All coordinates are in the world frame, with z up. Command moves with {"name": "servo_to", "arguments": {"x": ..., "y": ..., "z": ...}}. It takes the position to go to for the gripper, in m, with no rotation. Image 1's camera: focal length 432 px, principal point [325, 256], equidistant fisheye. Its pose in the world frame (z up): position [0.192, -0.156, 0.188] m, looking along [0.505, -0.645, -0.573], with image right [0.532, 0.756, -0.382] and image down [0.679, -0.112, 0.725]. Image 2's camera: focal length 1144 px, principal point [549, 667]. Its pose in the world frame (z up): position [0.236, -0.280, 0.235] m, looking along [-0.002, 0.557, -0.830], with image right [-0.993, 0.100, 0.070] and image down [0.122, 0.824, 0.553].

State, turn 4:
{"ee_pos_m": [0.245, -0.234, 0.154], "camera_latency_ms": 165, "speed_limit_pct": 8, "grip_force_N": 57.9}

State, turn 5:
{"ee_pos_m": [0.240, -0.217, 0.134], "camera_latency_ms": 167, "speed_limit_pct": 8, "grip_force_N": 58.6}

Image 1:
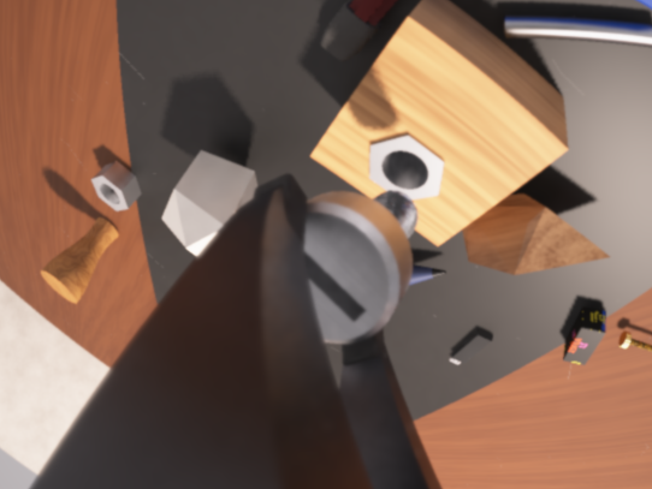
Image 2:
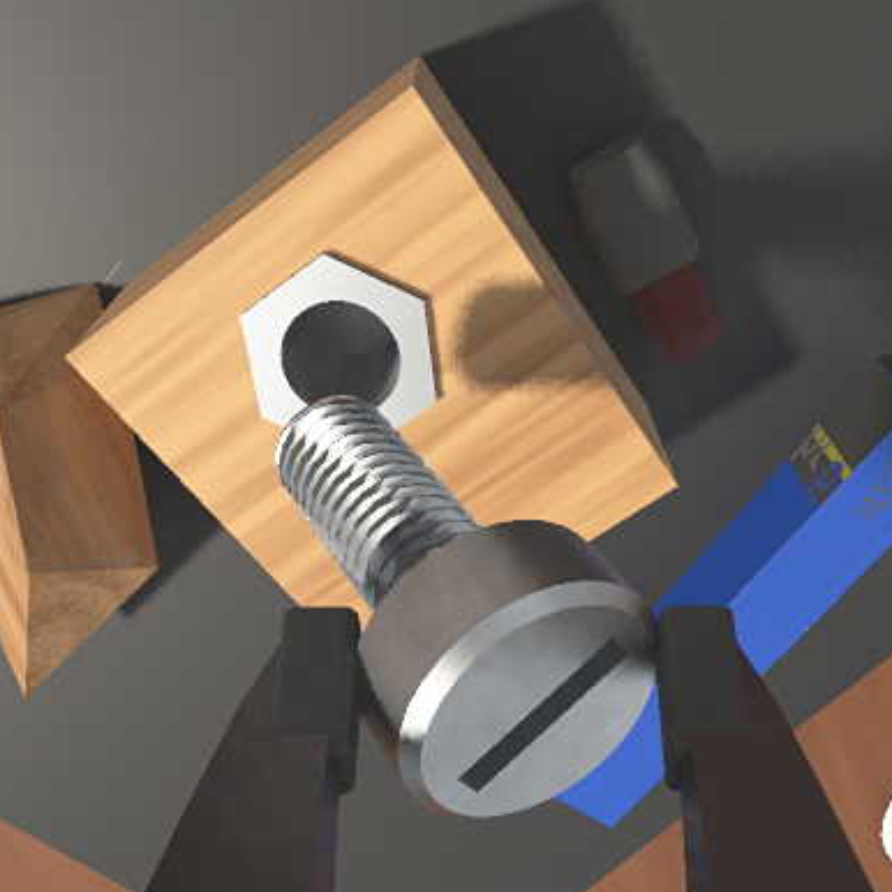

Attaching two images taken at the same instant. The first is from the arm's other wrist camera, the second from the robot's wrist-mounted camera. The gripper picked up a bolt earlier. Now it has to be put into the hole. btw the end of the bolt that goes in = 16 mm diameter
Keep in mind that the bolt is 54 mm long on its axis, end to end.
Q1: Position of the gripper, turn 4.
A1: [0.245, -0.234, 0.154]

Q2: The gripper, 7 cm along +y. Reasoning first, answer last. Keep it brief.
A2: Now at [0.240, -0.217, 0.134]
Move by [0.000, 0.070, 0.000]
x: 0.240 + 0.000 = 0.240
y: -0.217 + 0.070 = -0.147
z: 0.134 + 0.000 = 0.134
So: {"name": "servo_to", "arguments": {"x": 0.240, "y": -0.147, "z": 0.134}}
